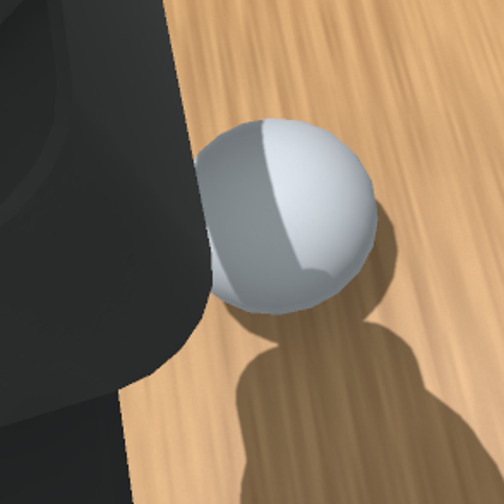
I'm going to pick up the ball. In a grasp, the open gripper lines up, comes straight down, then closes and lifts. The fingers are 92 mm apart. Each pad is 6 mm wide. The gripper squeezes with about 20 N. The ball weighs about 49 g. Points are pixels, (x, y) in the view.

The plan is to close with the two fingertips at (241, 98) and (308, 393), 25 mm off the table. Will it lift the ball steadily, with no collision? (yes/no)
yes
